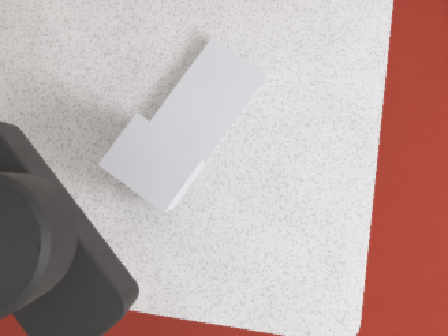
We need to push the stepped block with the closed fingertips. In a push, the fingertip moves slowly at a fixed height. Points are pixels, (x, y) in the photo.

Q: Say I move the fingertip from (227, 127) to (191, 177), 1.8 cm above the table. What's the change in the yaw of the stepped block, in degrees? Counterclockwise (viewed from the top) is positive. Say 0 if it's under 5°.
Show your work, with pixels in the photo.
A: In the photo, it goes mostly down.
The center of mass is at (169, 148).
The push's line passes right of the center of mass.
Pushing down, right of the center of mass, turns it clockwise.
Answer: -23
